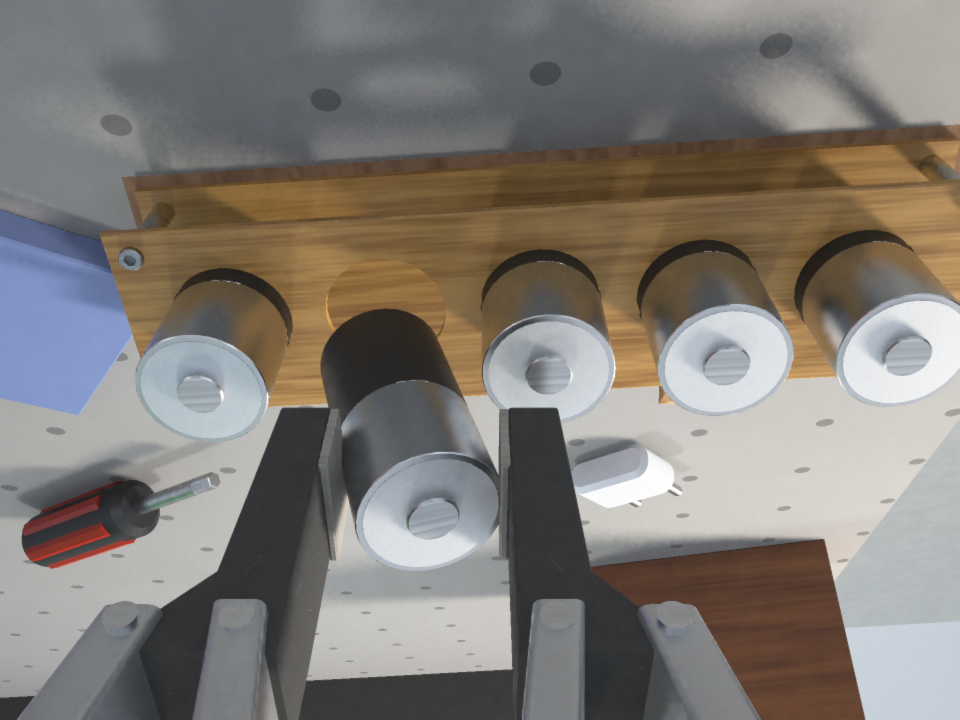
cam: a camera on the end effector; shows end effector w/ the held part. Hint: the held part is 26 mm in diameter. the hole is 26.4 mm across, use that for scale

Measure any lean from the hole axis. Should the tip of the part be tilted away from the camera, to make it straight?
No
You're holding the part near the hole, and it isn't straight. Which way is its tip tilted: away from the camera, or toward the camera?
away
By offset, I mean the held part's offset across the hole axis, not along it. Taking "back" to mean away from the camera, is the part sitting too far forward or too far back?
too far back
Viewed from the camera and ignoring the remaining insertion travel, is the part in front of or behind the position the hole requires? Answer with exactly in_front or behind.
behind
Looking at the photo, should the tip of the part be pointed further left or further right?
It should be pointed further right.
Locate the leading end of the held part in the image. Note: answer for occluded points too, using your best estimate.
[381, 361]
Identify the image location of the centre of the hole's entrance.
[385, 312]
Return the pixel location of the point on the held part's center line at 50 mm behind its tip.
[432, 515]
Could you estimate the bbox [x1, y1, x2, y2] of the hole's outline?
[325, 258, 445, 361]
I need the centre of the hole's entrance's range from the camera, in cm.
19.9 cm
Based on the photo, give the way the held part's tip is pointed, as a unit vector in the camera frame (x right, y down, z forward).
[-0.26, -0.52, 0.82]
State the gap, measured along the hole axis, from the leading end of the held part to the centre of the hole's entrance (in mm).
11 mm
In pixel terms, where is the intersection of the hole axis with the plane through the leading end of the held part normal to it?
[381, 338]
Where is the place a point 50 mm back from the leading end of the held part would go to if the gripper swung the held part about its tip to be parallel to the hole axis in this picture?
[353, 526]
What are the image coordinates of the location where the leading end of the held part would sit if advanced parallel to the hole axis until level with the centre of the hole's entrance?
[385, 334]
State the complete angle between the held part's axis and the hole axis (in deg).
15°
